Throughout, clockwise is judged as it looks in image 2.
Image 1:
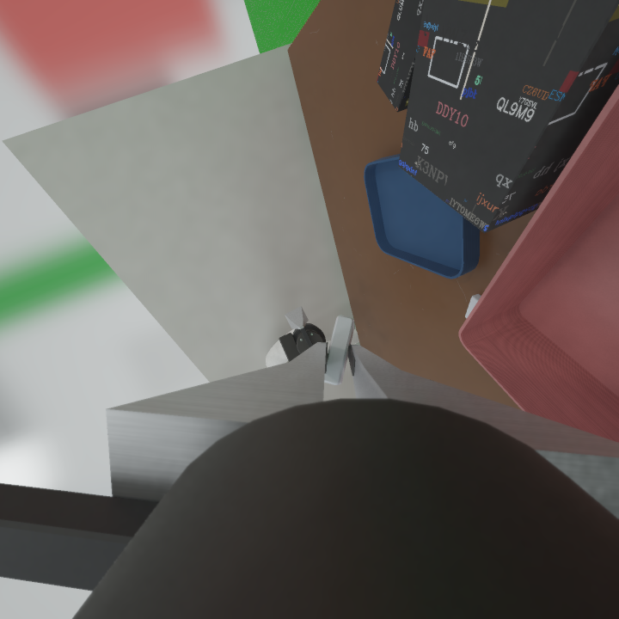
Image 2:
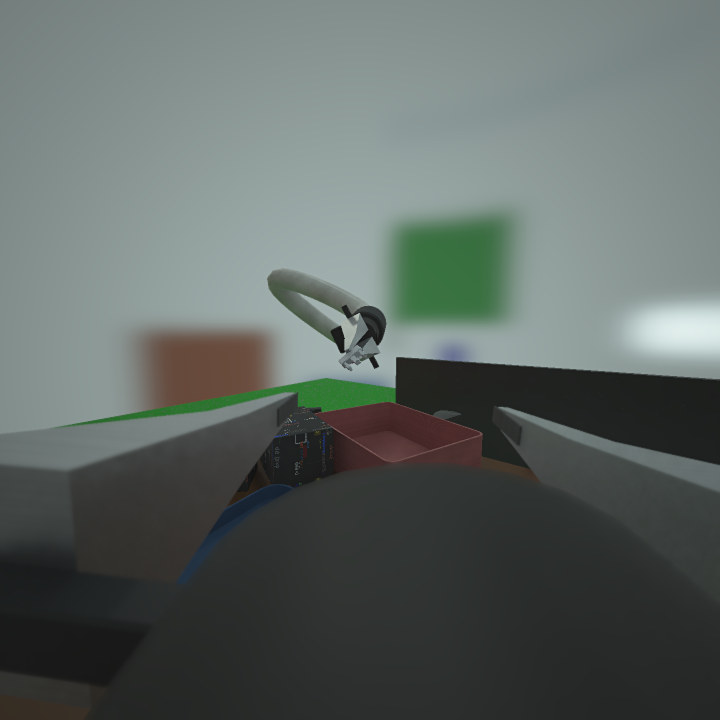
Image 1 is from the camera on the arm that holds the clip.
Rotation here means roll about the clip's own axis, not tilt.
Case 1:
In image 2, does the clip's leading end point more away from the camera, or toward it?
toward
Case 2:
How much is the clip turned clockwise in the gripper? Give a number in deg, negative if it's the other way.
-10.8
